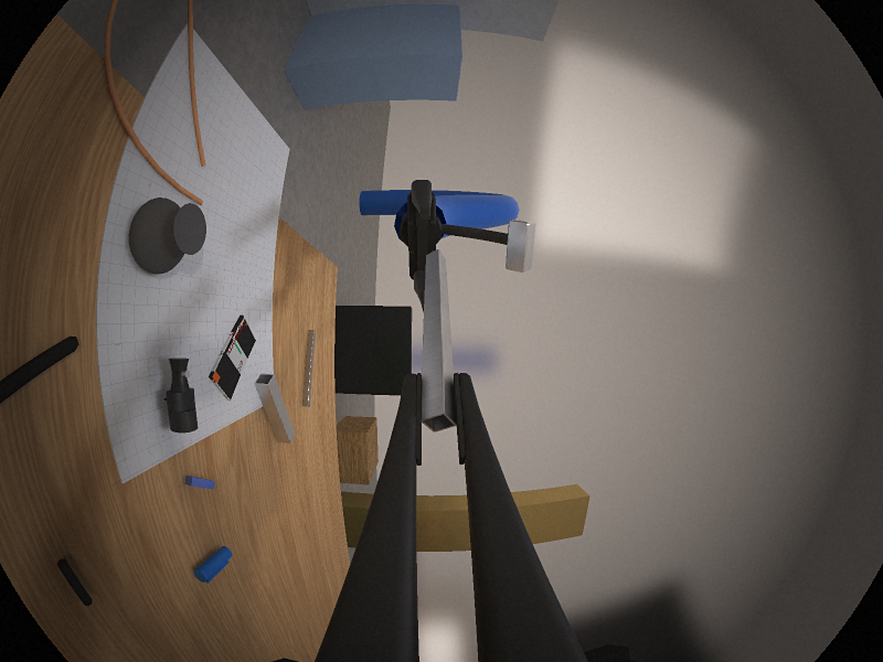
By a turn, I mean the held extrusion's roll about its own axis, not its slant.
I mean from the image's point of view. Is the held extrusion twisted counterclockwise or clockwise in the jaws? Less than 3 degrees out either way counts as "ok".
counterclockwise
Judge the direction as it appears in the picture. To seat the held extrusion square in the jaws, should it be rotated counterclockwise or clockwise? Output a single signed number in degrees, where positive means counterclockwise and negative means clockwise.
-30.3
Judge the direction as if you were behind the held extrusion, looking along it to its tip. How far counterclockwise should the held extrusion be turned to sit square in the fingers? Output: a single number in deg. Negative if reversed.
-30.3
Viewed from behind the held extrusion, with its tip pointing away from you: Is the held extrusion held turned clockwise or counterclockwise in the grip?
counterclockwise
